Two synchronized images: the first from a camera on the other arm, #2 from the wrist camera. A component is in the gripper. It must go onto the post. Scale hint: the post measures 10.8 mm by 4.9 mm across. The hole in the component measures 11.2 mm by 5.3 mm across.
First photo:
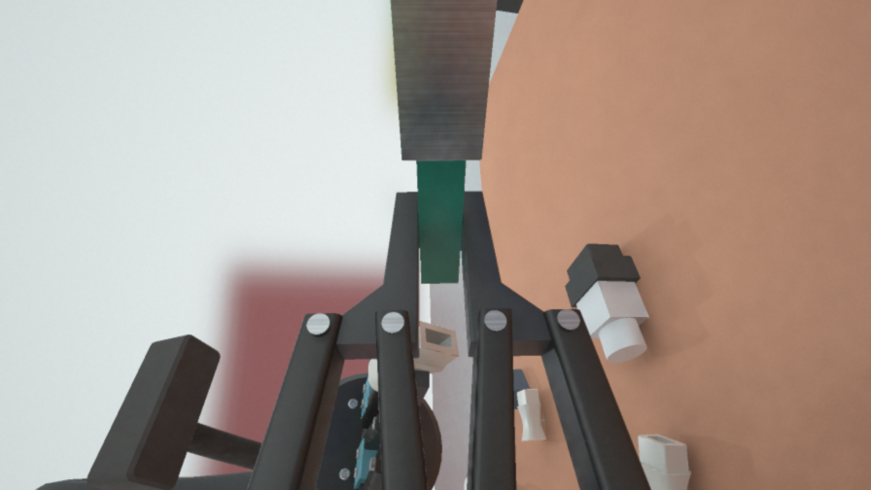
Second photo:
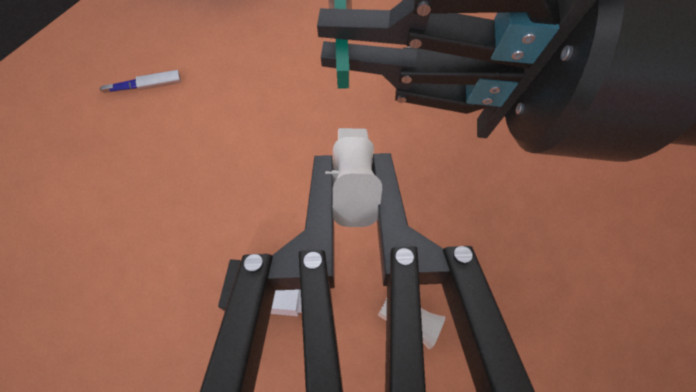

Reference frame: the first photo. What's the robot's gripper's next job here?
Swing the component's tail end 35 degrees right and 2 degrees to the far side, pivoting on its leading end. Turn it 4 degrees counterclockwise, as seen from its tail end. Shift the component 2.1 mm to the far side. Then guide it straight on.
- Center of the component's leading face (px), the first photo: (439, 338)
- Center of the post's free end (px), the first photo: (439, 277)
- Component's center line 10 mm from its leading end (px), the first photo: (423, 350)
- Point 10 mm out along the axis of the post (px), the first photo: (439, 297)
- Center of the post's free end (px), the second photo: (343, 80)
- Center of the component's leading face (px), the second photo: (351, 148)
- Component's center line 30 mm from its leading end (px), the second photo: (356, 195)
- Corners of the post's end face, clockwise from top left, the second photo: (336, 71), (349, 70), (349, 88), (337, 88)
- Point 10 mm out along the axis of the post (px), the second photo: (344, 101)
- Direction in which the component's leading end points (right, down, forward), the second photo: [-0.05, -0.59, 0.81]
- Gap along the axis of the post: 30.8 mm
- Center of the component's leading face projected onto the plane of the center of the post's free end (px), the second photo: (348, 79)
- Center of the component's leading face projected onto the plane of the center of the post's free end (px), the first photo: (439, 282)
